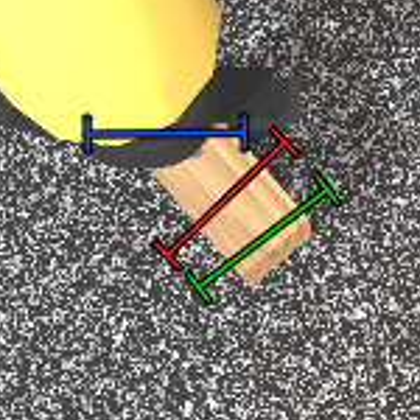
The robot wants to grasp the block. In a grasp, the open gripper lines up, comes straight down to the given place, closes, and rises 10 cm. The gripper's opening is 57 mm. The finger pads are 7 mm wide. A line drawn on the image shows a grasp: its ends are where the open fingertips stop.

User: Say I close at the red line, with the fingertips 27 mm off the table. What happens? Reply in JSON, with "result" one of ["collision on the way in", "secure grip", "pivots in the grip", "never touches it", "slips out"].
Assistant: {"result": "secure grip"}
